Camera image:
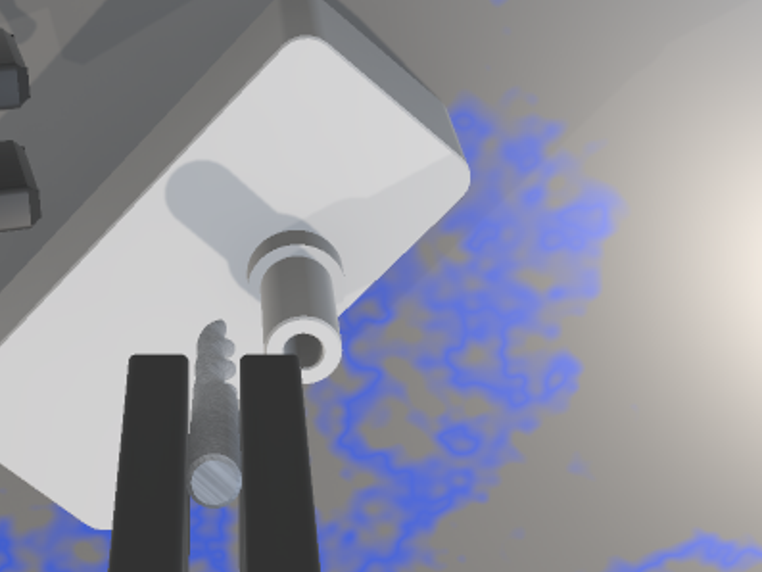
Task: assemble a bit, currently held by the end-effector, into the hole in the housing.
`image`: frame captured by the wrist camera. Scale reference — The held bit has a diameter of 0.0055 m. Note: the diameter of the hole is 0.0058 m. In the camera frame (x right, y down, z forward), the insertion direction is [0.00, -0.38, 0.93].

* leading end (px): (216, 337)
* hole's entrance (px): (303, 351)
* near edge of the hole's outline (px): (302, 334)
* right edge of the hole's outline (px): (323, 350)
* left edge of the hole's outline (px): (283, 352)
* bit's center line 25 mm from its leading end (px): (215, 374)
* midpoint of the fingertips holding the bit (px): (214, 439)
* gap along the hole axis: 1.0 mm
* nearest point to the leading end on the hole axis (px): (303, 355)
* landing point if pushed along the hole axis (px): (216, 333)
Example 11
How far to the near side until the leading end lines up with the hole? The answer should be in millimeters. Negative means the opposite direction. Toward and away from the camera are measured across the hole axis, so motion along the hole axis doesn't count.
-3.7
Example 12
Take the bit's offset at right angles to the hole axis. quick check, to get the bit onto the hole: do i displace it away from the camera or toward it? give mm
away from the camera, 3.7 mm
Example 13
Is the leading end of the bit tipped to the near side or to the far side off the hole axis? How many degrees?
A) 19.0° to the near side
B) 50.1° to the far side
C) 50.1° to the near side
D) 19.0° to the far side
D
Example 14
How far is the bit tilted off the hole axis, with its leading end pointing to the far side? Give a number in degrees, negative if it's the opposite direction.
19.0
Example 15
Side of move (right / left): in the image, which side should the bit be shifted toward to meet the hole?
Right
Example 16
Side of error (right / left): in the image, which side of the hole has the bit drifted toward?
Left
